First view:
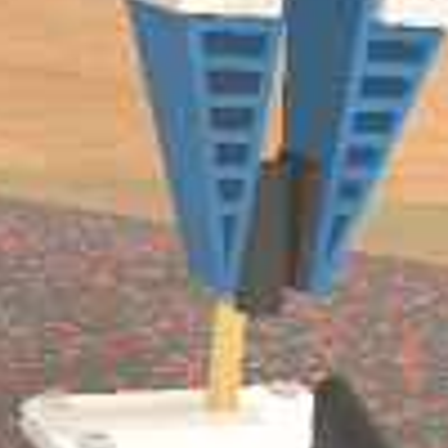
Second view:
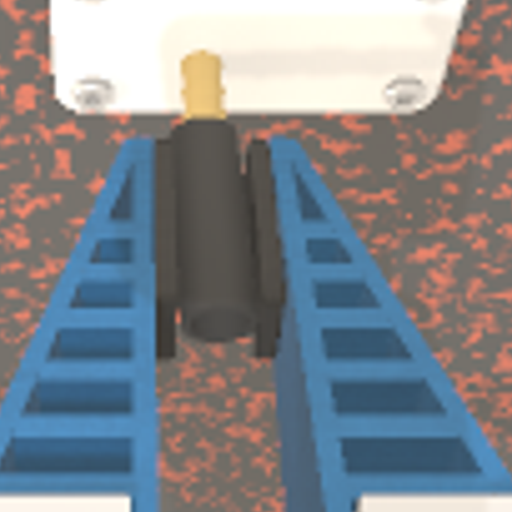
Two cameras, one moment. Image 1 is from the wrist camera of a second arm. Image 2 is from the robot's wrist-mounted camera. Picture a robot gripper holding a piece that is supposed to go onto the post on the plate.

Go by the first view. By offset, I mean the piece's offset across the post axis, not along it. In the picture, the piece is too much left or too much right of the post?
Too much right
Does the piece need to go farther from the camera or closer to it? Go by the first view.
Farther from the camera, by 6.9 mm.
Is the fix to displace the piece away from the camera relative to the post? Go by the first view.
Yes
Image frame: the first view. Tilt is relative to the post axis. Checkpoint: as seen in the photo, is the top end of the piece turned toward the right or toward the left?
left
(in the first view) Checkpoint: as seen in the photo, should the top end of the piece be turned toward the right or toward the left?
right
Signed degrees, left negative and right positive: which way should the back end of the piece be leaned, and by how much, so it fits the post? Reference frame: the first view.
+2.5°
